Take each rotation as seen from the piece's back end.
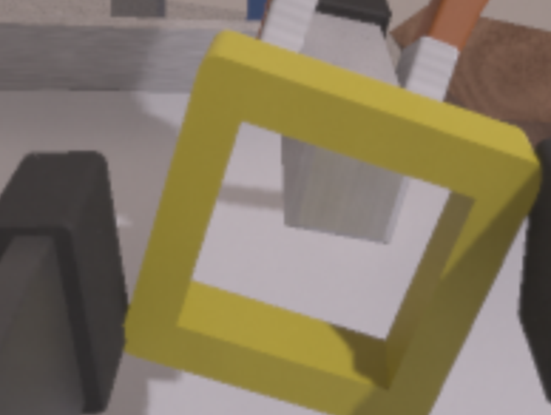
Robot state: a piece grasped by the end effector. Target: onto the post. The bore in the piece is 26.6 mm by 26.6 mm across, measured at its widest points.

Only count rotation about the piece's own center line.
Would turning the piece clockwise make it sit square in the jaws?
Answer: no
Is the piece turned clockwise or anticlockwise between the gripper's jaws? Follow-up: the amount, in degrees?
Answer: clockwise, 20 deg
